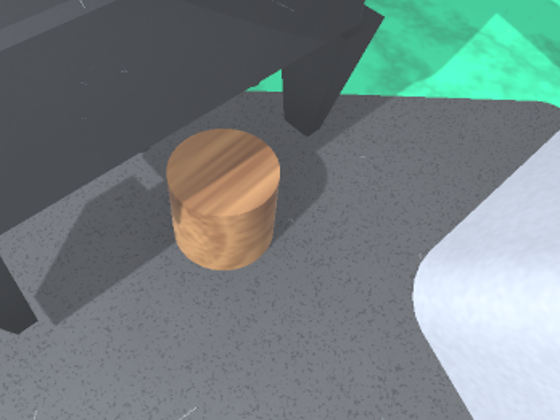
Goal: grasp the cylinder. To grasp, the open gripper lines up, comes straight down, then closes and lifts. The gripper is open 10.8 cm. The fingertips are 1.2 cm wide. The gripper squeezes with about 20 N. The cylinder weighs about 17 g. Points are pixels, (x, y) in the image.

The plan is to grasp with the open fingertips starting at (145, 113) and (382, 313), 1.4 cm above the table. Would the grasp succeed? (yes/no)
yes
